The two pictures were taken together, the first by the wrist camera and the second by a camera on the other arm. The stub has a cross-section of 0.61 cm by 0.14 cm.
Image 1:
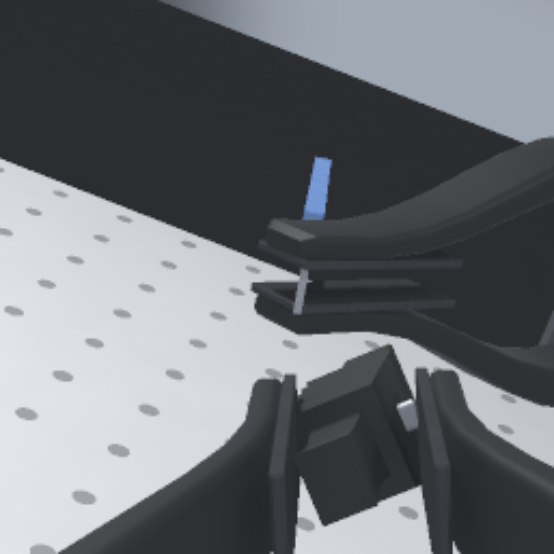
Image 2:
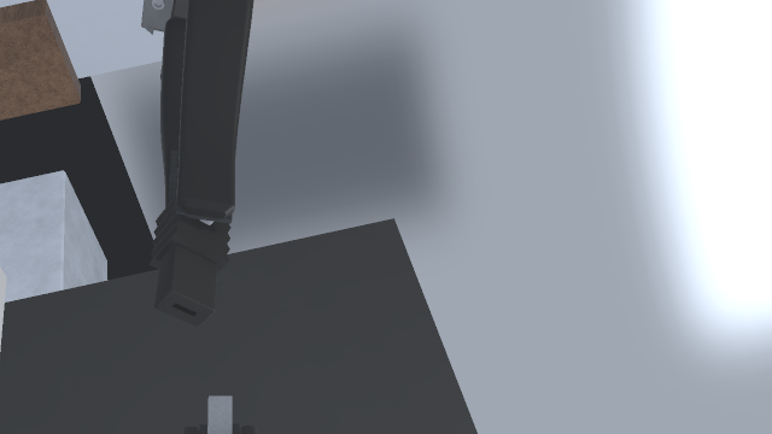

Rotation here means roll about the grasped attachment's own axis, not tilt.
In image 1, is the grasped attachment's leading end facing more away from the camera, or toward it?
Away
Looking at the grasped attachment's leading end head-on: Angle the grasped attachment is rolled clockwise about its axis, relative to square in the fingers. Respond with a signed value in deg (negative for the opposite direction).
21
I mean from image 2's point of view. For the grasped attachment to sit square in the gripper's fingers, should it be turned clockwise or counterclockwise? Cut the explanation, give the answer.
Counterclockwise
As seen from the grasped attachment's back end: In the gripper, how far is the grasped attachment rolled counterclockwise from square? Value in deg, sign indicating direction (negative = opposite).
21
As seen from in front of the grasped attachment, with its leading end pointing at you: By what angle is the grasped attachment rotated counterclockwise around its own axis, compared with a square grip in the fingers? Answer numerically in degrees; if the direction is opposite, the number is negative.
-21
